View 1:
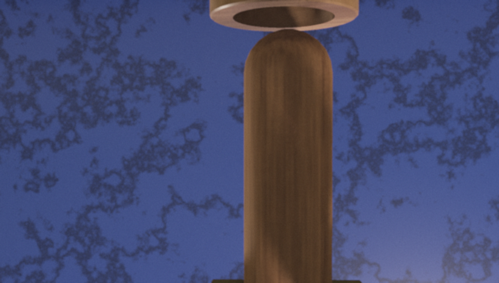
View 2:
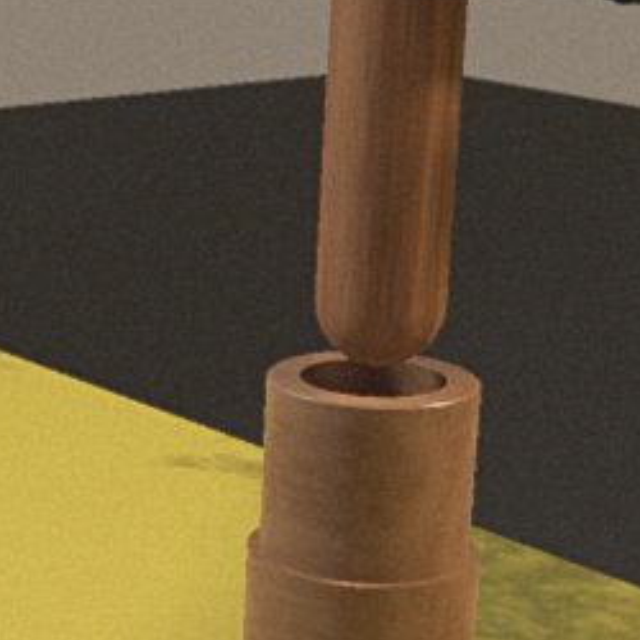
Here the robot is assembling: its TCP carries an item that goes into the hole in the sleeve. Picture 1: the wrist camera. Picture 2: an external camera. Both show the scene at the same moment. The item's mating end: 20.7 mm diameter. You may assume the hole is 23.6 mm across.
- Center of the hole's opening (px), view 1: (283, 18)
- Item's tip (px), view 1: (288, 30)
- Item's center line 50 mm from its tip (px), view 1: (287, 244)
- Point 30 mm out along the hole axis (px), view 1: (283, 147)
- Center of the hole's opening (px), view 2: (373, 377)
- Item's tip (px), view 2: (377, 362)
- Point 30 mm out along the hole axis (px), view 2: (384, 192)
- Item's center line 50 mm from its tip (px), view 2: (396, 47)
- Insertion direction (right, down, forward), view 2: [-0.02, 0.94, 0.33]
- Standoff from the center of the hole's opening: 3 mm
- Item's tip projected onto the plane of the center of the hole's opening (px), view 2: (375, 379)
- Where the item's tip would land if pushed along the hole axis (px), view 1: (288, 18)
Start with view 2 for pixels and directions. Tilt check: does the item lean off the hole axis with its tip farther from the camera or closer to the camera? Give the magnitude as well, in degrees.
0°
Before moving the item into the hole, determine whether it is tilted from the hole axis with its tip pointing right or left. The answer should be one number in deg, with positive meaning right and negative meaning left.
0
